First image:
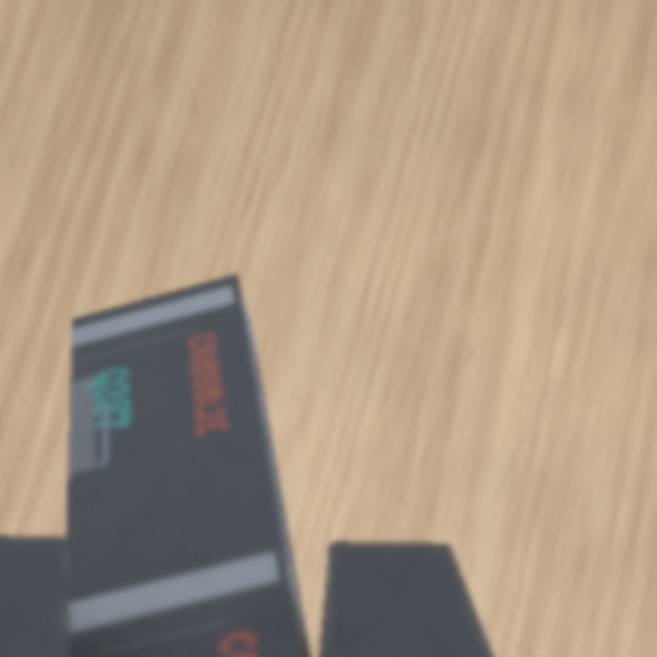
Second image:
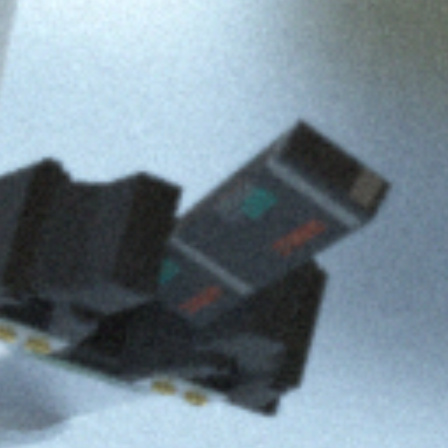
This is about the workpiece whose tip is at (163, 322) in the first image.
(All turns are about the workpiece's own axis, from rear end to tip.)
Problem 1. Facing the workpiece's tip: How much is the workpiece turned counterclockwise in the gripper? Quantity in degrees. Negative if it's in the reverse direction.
-16
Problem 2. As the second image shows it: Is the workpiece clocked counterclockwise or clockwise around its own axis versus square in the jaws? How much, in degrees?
Clockwise, 16°
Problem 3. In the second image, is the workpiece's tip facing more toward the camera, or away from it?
Toward
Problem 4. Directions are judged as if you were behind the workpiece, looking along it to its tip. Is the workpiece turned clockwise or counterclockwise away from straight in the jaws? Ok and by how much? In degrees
Counterclockwise, 16°
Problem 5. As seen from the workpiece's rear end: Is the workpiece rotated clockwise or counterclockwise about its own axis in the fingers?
Counterclockwise
